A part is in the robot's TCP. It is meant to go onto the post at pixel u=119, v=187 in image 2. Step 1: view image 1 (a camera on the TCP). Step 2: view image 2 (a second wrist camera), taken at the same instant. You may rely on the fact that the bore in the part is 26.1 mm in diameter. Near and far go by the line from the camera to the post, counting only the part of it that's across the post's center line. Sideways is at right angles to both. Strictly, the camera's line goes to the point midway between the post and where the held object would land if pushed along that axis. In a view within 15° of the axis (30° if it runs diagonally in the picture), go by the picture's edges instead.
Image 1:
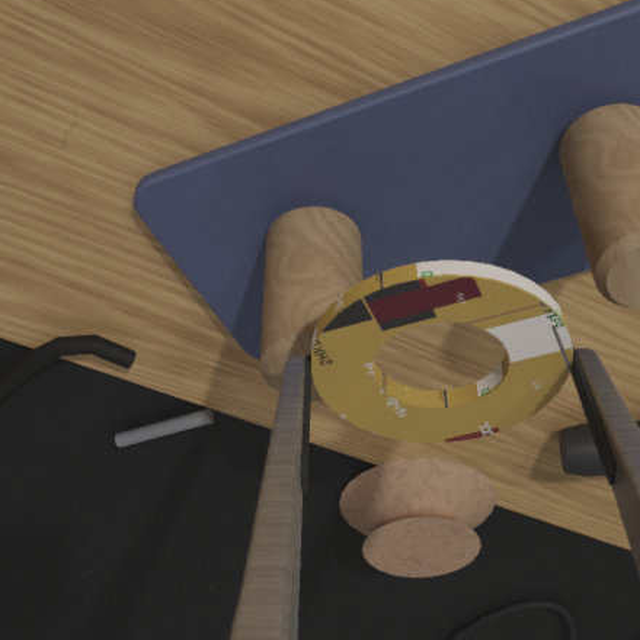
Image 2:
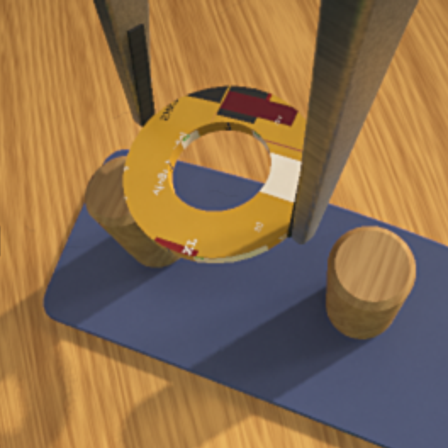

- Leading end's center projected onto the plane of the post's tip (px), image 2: (228, 188)
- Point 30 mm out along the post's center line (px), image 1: (313, 497)
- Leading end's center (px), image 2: (221, 172)
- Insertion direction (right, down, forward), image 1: [-0.01, -0.67, 0.74]
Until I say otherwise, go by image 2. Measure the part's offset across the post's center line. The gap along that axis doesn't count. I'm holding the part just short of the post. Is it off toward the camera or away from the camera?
It's off toward the camera.
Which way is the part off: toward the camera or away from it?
Toward the camera, 18.4 mm.
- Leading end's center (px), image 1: (439, 349)
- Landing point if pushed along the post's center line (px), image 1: (435, 312)
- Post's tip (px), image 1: (313, 374)
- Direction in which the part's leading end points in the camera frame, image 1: [0.00, -0.67, 0.74]
